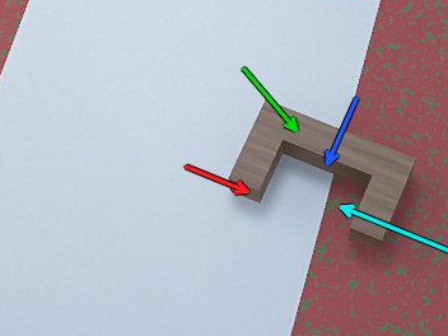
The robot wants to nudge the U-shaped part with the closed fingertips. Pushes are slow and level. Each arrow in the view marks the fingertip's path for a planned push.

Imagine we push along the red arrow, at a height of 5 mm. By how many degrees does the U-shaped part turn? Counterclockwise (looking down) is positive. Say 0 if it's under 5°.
14
